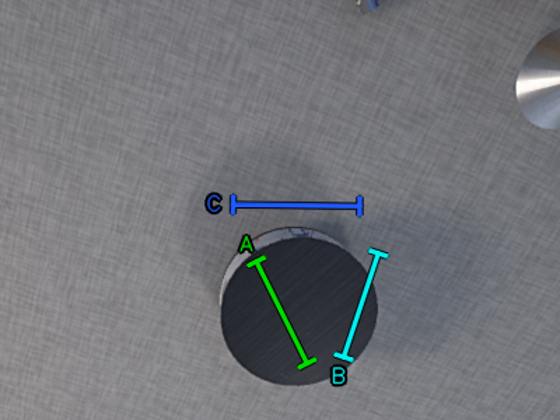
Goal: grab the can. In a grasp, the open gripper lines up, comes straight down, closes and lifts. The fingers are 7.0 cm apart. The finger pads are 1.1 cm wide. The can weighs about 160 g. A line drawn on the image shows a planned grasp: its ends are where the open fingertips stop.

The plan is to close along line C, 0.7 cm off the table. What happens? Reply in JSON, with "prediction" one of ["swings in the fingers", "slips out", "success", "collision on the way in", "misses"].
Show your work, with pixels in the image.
Open fingertips: (233, 204) and (359, 206)
Way in: clear.
Between the pads: nothing. They close 0.8 cm to the side of it.
Answer: {"prediction": "misses"}
